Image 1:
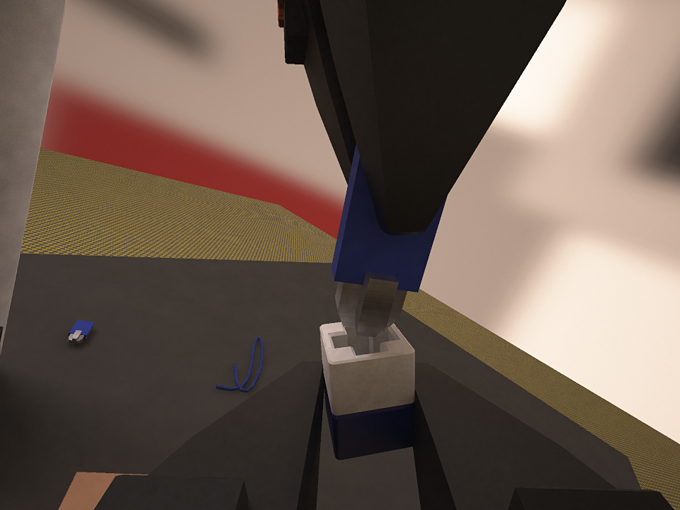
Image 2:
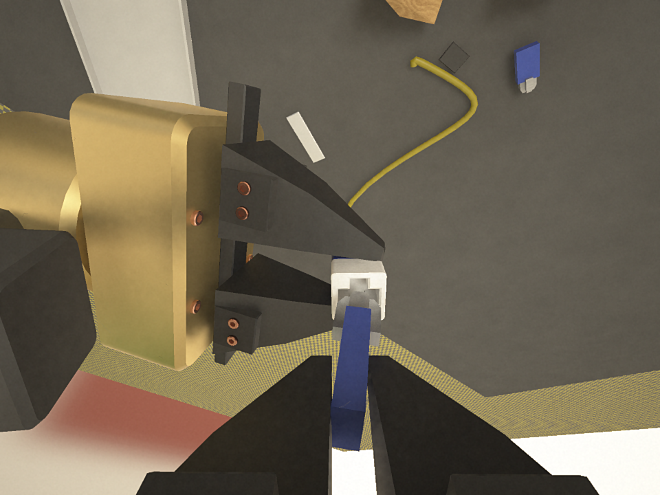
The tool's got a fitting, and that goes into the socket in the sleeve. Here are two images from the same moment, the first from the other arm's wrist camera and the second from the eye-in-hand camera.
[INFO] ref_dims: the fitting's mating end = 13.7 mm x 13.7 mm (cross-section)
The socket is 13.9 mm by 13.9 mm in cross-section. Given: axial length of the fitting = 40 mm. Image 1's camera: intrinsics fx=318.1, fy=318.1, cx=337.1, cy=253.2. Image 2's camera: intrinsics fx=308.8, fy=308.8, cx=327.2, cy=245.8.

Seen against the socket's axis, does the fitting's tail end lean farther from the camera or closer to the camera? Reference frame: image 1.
closer
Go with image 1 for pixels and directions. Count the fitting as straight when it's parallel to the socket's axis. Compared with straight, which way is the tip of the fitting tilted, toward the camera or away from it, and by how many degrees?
Away from the camera, 5°
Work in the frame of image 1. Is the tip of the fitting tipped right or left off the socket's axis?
left
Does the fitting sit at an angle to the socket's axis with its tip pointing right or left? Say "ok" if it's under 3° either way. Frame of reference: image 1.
left
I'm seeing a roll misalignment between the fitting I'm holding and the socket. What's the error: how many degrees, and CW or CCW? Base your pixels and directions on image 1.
3° CW
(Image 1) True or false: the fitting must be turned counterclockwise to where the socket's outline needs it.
True
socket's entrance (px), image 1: (362,336)
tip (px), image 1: (362,324)
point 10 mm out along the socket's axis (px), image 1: (361,294)
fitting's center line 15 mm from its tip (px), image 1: (377,262)
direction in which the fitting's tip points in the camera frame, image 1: [-0.19, 0.93, 0.32]
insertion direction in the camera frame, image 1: [0.06, 0.97, 0.22]
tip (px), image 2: (359,302)
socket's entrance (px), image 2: (358,297)
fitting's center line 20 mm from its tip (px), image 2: (354,353)
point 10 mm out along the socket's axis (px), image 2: (360,314)
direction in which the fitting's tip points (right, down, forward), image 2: [0.16, -0.55, 0.82]
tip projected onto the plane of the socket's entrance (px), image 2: (358,297)
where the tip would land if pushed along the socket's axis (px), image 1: (362,336)
